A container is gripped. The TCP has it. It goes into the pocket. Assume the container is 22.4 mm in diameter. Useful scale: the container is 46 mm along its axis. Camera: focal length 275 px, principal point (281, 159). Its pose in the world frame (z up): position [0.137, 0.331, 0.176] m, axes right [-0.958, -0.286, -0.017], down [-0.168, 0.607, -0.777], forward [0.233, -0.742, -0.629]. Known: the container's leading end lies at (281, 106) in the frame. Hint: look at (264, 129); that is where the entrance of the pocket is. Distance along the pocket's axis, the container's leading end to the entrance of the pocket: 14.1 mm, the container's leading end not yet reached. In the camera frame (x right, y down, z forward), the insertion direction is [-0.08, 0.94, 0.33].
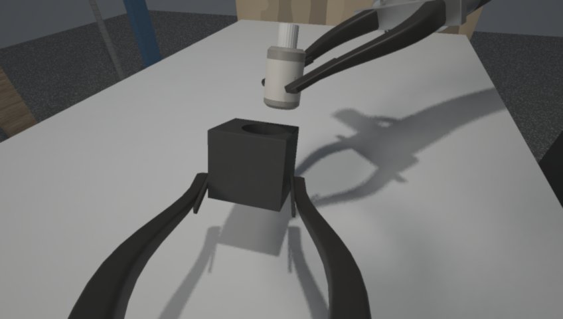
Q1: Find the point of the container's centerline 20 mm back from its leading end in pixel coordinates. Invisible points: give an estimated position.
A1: (284, 73)

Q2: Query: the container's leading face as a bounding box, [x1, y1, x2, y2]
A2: [266, 103, 295, 109]

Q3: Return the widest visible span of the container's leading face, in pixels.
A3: 29

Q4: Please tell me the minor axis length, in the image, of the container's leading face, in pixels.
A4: 6

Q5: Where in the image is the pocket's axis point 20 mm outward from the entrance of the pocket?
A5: (266, 96)

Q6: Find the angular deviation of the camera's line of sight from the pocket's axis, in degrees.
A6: 77

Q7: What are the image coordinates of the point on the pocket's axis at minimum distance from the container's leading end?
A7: (265, 106)

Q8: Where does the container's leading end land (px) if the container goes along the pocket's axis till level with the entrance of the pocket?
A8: (279, 128)

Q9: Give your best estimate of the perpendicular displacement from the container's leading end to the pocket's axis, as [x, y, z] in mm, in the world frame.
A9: [7.8, 6.5, 2.4]

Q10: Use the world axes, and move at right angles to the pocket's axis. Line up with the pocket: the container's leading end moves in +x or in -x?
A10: +x

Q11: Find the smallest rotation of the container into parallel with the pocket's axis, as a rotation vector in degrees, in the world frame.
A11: [2, 1, 1]

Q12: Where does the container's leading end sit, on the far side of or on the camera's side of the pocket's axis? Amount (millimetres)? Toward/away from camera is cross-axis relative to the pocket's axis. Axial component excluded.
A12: Can't tell exactly from this view: probably between 1 mm to the camera's side and 11 mm to the far side. A closer look or another angle would help.

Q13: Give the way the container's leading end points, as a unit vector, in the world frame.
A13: [0.03, 0.31, -0.95]

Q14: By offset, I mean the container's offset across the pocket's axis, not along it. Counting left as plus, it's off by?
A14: -9 mm

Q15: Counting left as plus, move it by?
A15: 9 mm
